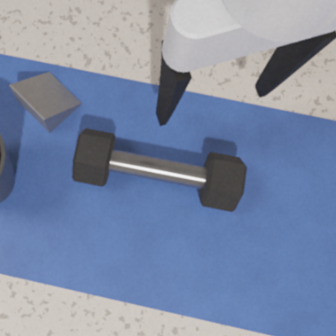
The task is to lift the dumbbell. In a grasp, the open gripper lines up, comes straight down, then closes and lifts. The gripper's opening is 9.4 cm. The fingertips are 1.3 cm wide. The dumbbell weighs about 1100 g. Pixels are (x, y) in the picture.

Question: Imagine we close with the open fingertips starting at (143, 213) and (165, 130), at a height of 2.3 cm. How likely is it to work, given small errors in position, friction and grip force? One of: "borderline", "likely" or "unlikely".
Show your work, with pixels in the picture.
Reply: Way in: clear.
The fingers overlap it by 1.6 cm from their tips.
Width at the pads: 2.4 cm
Once gripped, the pads press on it head-on.
Weight: about 1100 g
Center of mass: (157, 169), 0.2 cm horizontally from the middle of where it's gripped
The pads can hold that.
Answer: likely
